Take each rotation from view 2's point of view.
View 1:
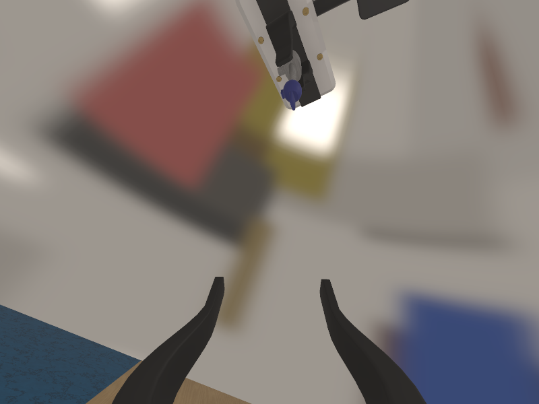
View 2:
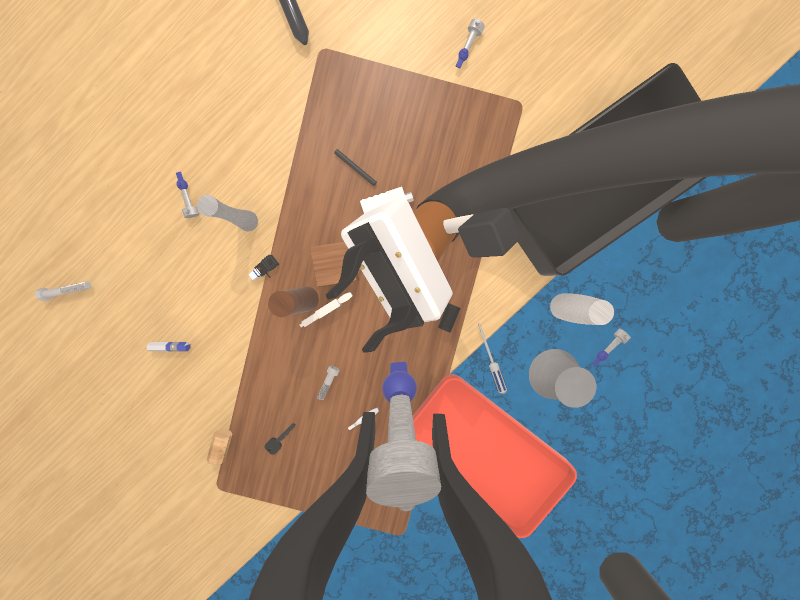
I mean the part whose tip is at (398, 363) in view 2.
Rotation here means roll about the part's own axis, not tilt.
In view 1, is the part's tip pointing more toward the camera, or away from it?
toward
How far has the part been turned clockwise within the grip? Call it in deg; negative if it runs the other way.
-6
